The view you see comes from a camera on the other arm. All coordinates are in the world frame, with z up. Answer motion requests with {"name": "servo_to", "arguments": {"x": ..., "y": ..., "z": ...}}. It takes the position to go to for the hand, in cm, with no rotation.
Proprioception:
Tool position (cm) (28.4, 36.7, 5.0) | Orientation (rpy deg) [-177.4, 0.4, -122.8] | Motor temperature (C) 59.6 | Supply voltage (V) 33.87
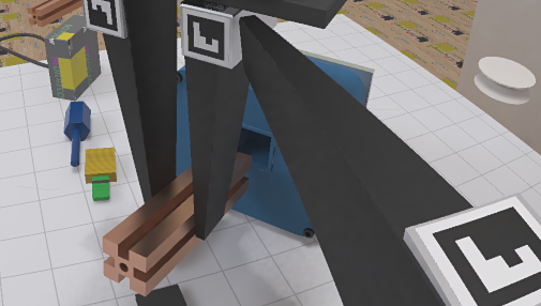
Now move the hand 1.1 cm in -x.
{"name": "servo_to", "arguments": {"x": 27.3, "y": 36.7, "z": 5.0}}
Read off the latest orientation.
[-177.4, 0.4, -122.8]
